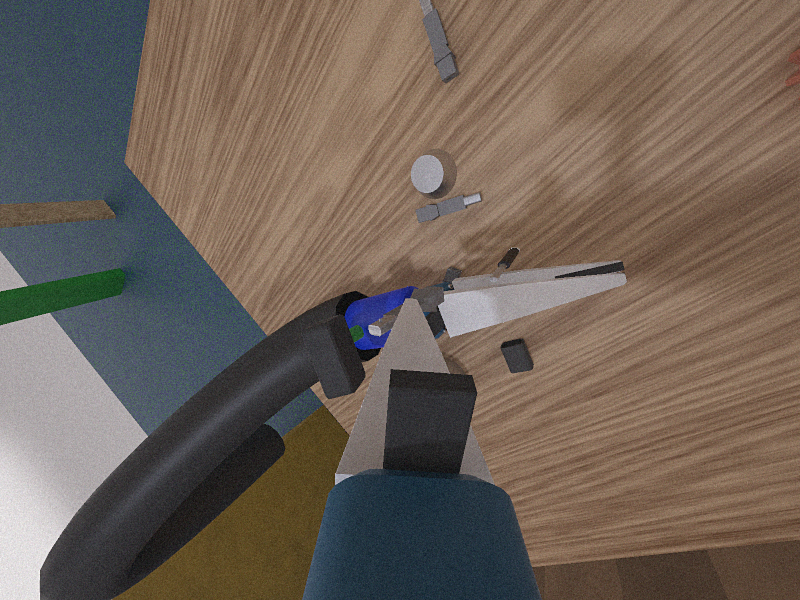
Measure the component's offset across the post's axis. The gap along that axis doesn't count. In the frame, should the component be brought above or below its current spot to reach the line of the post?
Above
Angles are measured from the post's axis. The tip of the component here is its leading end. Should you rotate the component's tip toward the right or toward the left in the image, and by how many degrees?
Toward the left, 9°
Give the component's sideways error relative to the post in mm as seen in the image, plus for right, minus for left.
-36.4 mm
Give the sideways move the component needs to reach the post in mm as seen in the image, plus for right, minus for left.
+36.4 mm
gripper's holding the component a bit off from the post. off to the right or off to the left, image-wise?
to the left
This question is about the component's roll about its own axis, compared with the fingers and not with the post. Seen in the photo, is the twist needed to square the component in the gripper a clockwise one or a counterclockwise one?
It's a clockwise twist.
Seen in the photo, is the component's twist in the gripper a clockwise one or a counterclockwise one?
It's a counterclockwise twist.
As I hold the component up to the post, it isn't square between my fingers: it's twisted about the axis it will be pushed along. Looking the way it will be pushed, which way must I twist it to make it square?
Clockwise
